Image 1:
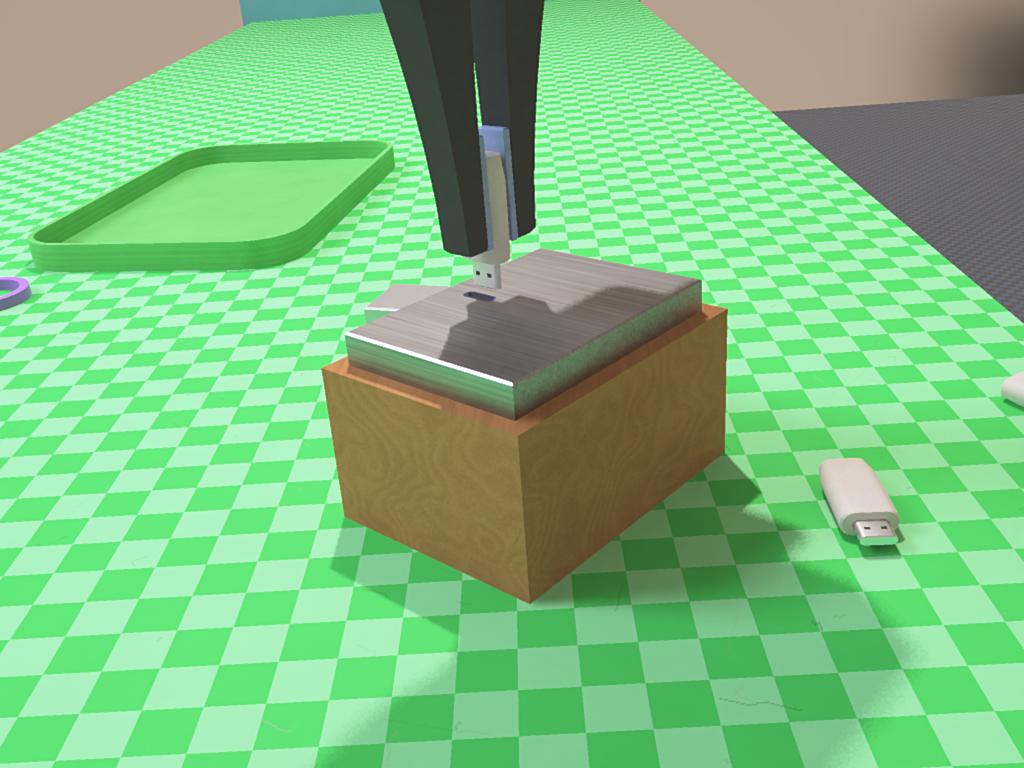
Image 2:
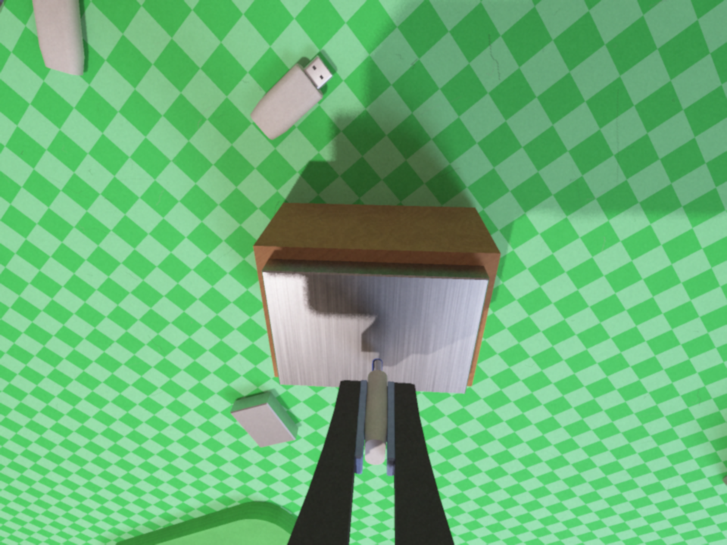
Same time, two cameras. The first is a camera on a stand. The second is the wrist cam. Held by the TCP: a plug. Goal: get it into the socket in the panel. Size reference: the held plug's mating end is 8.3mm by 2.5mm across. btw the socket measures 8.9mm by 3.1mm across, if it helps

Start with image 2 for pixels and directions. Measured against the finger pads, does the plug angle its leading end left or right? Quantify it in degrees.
0°
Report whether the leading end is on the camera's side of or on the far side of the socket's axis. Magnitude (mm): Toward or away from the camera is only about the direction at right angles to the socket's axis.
3.5 mm to the camera's side
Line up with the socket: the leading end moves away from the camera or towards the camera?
Away
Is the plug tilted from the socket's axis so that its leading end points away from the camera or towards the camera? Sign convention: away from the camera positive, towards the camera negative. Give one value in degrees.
0
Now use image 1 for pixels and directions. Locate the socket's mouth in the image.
(479, 296)
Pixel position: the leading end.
(488, 285)
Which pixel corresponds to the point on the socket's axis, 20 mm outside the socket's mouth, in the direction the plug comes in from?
(472, 217)
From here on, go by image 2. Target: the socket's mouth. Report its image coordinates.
(377, 368)
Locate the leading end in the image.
(377, 368)
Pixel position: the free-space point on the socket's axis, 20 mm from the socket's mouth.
(375, 413)
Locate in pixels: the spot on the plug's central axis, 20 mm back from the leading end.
(376, 416)
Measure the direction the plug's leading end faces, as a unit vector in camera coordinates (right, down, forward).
[0.06, -0.51, 0.86]
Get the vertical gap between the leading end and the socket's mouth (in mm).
3.5
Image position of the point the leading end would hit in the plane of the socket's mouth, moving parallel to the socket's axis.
(378, 361)
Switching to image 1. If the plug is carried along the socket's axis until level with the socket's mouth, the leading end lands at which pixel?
(489, 299)
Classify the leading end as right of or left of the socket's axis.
Right
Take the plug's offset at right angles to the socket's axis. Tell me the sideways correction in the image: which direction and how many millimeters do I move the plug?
Left, 2.3 mm
